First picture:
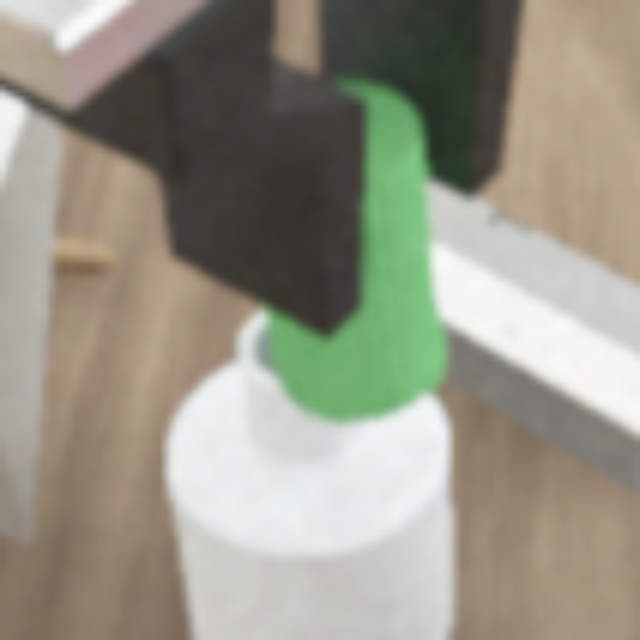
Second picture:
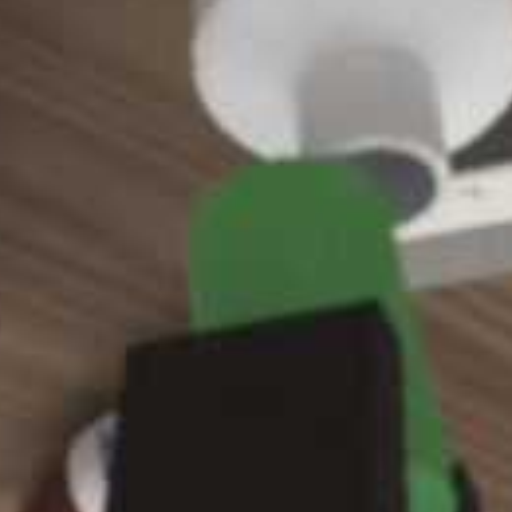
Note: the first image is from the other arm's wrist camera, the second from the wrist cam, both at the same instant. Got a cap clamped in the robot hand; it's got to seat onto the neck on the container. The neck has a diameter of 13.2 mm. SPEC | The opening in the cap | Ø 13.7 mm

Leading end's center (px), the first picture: (360, 365)
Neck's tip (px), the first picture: (299, 345)
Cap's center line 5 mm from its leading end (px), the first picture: (355, 329)
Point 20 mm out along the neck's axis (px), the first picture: (287, 200)
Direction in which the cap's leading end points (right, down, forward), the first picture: [0.11, 0.68, 0.72]
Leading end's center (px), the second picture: (287, 226)
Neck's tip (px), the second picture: (376, 190)
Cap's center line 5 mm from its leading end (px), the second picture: (294, 270)
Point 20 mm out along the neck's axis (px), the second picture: (397, 387)
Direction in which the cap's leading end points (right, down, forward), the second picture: [-0.13, -0.66, 0.74]
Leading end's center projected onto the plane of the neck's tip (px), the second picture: (286, 213)
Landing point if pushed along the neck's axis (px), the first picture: (361, 375)
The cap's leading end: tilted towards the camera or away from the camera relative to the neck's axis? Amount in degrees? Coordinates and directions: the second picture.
Away, 2 degrees
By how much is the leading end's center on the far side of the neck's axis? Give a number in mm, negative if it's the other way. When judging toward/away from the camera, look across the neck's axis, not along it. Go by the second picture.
2
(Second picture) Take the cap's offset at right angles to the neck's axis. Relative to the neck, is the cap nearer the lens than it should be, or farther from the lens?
Farther
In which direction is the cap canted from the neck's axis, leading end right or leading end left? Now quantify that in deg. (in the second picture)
Left, 5 degrees
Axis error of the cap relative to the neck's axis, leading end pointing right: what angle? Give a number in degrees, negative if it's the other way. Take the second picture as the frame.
-5
